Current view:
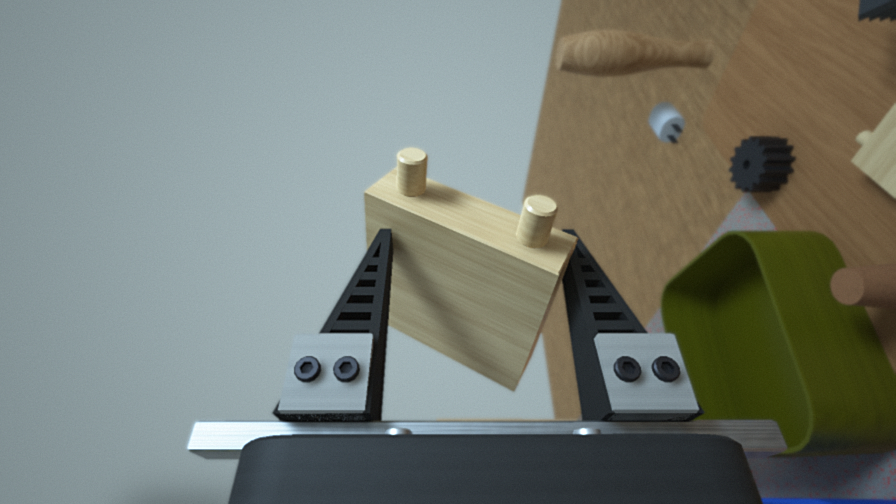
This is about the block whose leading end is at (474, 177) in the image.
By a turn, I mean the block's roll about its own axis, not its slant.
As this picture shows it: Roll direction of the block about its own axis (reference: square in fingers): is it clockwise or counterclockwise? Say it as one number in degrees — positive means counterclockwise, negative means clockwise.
-29
